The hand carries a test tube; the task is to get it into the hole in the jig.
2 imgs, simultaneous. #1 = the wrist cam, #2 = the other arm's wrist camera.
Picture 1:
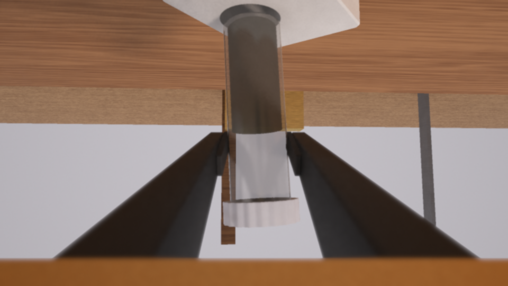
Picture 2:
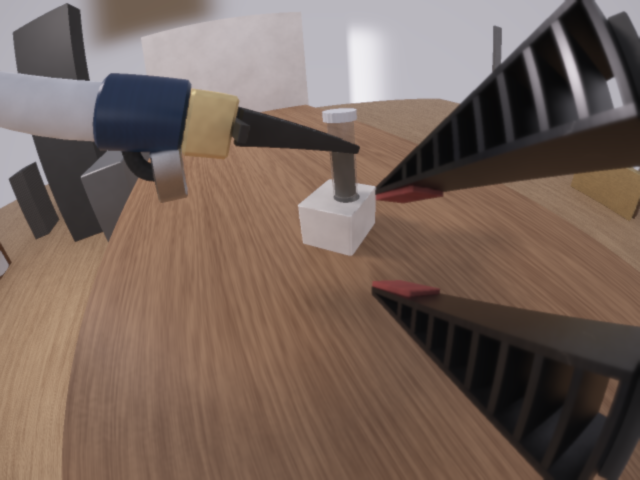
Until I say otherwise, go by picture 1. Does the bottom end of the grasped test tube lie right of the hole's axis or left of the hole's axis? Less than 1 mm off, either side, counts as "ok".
ok

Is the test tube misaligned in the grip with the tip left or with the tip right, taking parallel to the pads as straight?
Left

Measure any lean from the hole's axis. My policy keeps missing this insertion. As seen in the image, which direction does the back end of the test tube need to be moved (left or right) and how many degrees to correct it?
Left, 2.9 degrees
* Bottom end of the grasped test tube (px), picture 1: (251, 25)
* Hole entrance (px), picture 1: (250, 19)
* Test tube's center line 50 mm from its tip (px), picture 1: (257, 141)
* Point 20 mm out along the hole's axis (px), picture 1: (250, 64)
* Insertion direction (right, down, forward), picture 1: [0.00, -0.99, 0.10]
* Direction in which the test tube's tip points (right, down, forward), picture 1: [-0.05, -0.99, 0.11]
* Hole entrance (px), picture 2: (346, 196)
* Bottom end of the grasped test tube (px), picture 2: (345, 194)
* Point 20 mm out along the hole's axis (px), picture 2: (345, 178)
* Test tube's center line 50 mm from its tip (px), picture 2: (342, 144)
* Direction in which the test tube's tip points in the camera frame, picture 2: [0.09, 0.84, 0.53]
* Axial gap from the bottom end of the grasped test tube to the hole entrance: 2.7 mm
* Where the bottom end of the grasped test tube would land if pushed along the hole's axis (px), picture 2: (345, 196)
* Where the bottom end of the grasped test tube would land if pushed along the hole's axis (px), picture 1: (251, 18)

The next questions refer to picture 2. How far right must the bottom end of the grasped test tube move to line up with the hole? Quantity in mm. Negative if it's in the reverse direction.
0.8

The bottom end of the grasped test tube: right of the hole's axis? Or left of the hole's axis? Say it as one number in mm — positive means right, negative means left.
-0.8
